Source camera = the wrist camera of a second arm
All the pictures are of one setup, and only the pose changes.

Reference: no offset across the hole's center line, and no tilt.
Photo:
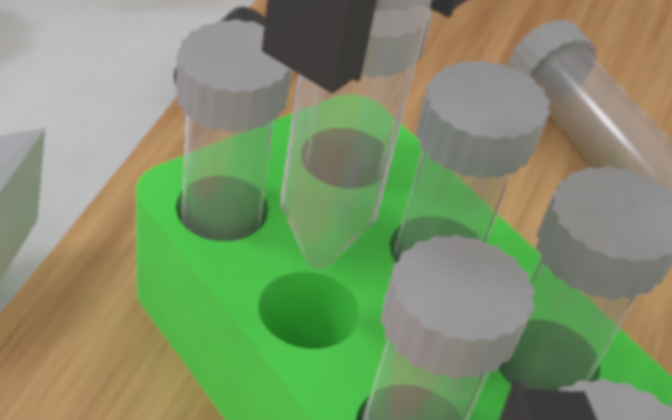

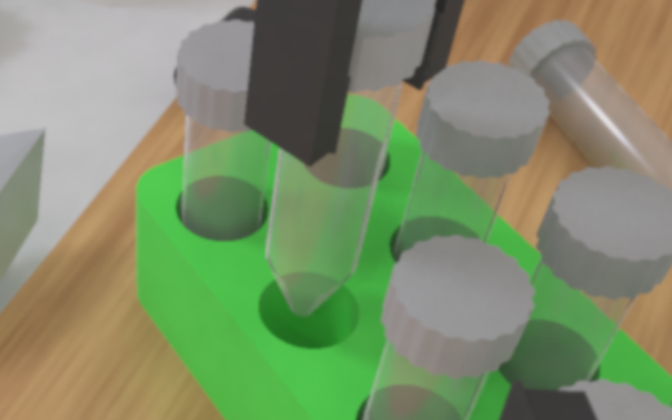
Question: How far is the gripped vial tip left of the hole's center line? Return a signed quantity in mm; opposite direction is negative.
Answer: 2
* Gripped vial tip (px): [301, 307]
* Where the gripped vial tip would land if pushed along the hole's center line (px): [301, 309]
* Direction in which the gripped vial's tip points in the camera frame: [0.01, 0.60, 0.80]
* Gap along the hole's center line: 1 mm

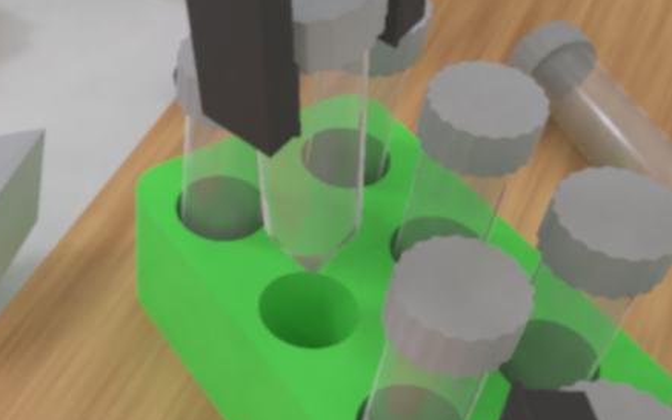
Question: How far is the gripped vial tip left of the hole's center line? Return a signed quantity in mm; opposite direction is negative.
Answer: 1
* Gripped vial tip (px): [313, 263]
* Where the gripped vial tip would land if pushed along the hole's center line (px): [305, 303]
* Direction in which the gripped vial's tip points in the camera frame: [0.16, 0.48, 0.86]
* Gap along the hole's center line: 16 mm

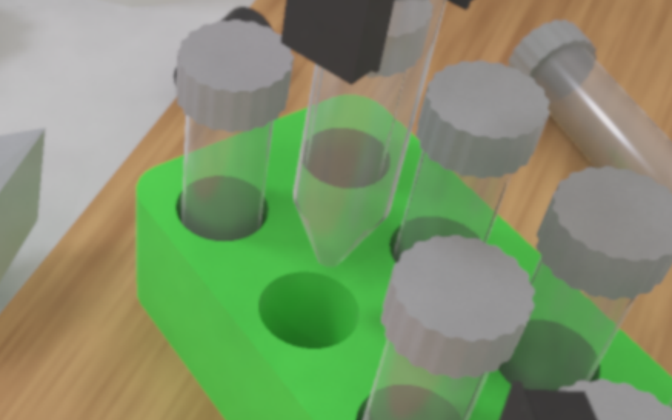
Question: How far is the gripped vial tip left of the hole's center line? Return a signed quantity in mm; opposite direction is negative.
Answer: -3
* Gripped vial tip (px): [328, 258]
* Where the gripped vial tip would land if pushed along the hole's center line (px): [318, 306]
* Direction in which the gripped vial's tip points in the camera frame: [-0.01, 0.62, 0.78]
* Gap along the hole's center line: 19 mm

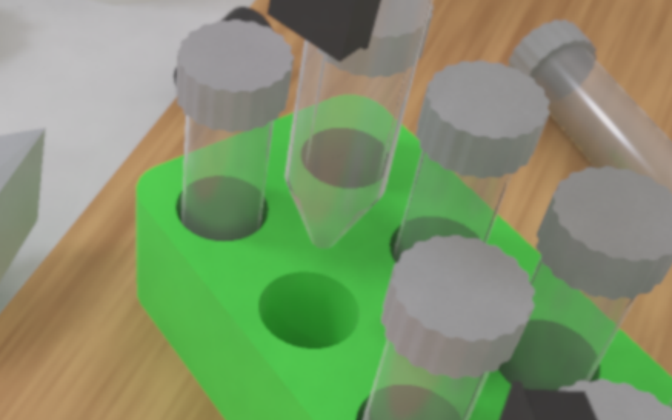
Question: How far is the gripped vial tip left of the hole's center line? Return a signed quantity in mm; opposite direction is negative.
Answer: 0
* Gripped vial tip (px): [323, 240]
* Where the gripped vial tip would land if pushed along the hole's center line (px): [309, 309]
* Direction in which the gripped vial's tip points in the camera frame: [0.00, 0.60, 0.80]
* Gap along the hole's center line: 27 mm
